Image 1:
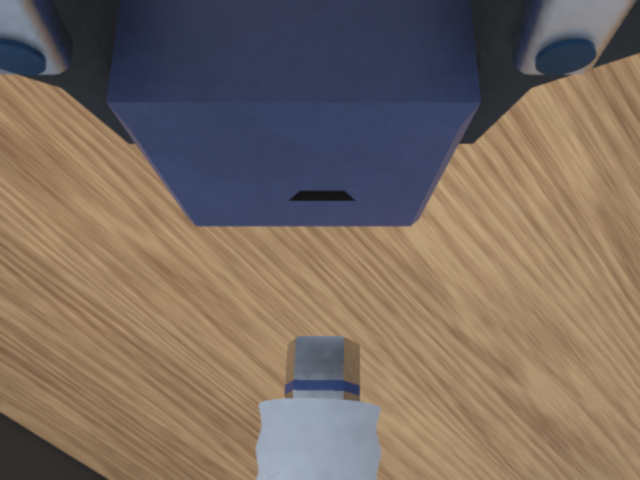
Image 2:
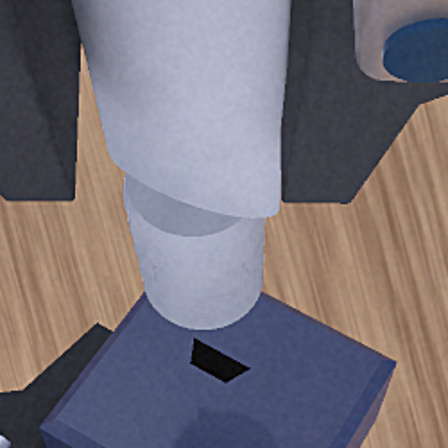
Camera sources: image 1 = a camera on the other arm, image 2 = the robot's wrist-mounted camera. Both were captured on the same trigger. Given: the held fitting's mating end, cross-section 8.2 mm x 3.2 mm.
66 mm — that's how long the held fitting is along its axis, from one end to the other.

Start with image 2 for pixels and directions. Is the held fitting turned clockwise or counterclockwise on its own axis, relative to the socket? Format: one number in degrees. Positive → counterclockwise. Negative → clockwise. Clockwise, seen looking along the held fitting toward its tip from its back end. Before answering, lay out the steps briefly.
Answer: Across its tip, its midline runs from [173, 290] to [238, 316]
Matched to the socket, that would run from [175, 286] to [236, 320]
So it's rolled about 7° counterclockwise
=> 7
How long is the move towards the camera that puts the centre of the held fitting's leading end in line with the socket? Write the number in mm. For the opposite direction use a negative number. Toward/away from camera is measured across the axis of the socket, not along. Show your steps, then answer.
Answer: Image 2: tip at [206, 303], socket at [215, 363]
Image 1: tip at [321, 339], socket at [322, 195]
Let g be the gap along the axis, d the offset away from image 2's camera, and s the offset to the right in image 2
s ≈ -1.1 mm
In image 2 it looks 6.7 mm out along the axis: 0.47 g + 0.88 d + 0.01 s = 6.7
In image 1 it looks 15.7 mm out along the axis: 0.93 g + 0.32 d + 0.2 s = 15.7
Solving: g = 17.8 mm, d = -1.9 mm
=> -1.9
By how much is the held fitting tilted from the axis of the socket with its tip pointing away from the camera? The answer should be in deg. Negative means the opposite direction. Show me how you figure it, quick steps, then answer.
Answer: If it were straight, the held fitting would be seen about 32° from end-on
It's seen about 24° from end-on
Its back end leans 32 - 24 = 8° closer to the camera, so its tip points farther from the camera
=> 8
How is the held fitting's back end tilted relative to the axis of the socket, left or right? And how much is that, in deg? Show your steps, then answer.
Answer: Tip at [206, 303]
30 mm back along its center line: [190, 152]
If it were straight, that would be at [204, 115]
The difference has a component of 14.2 px left
At about 12.08 px/mm, that's 14.2 / 12.08 = 1.2 mm
Its back end leans asin(1.2 / 30) = 2° that way, so its tip points right
=> 2° left
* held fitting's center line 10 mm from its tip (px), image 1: [318, 436]
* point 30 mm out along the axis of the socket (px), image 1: [322, 457]
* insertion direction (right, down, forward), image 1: [0.00, -0.96, 0.30]
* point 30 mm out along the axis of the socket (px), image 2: [216, 223]
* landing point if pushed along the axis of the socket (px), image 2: [206, 376]
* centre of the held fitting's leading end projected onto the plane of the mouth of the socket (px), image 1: [321, 188]
